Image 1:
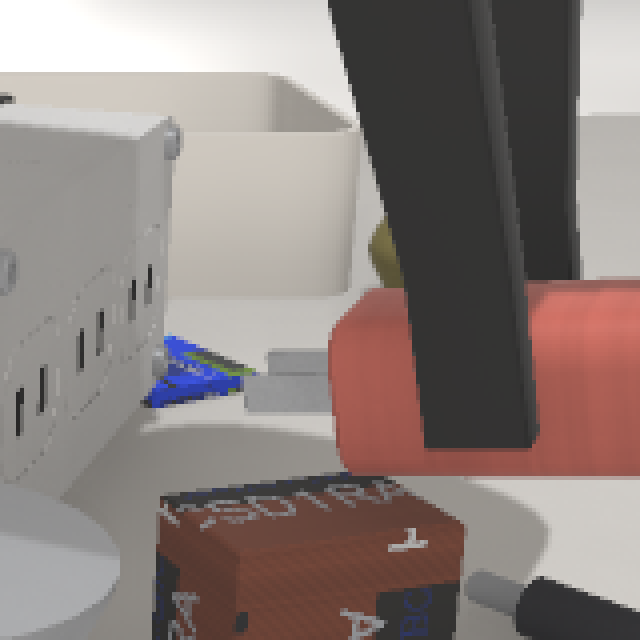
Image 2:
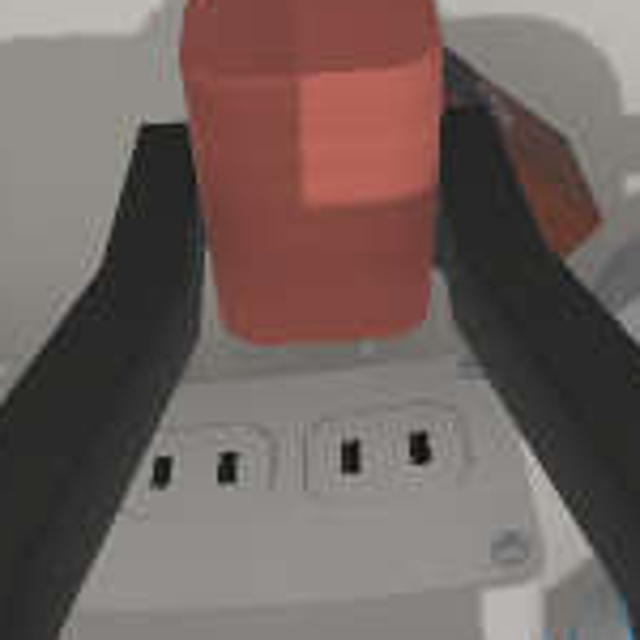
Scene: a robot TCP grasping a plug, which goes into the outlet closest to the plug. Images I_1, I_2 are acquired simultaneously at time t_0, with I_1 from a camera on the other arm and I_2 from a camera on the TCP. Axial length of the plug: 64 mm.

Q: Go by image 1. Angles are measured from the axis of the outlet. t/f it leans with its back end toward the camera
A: true

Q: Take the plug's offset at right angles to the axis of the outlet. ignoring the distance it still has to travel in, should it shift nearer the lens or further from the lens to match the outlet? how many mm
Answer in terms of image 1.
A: nearer the lens, 3.3 mm

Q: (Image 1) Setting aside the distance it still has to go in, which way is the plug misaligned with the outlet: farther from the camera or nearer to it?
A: Farther

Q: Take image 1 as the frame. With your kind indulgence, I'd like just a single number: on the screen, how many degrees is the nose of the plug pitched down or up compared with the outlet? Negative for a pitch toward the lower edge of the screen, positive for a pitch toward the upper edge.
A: -8°

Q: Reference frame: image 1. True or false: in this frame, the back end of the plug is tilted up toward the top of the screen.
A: True

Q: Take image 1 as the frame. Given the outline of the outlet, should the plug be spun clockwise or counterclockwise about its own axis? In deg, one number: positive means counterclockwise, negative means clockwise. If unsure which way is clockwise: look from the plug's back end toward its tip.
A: -1

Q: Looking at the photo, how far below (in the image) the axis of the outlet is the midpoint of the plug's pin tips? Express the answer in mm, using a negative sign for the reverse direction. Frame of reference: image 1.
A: -7.8

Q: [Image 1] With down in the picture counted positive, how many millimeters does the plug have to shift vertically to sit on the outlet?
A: 7.8 mm
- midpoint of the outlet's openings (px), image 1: (31, 400)
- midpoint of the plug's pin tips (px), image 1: (256, 382)
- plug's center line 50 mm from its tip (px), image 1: (588, 376)
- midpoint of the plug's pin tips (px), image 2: (327, 345)
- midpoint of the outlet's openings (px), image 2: (385, 452)
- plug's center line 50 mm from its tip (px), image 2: (314, 108)
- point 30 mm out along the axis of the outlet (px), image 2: (365, 339)
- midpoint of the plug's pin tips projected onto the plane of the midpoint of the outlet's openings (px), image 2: (355, 481)
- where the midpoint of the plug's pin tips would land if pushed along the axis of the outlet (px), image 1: (42, 354)
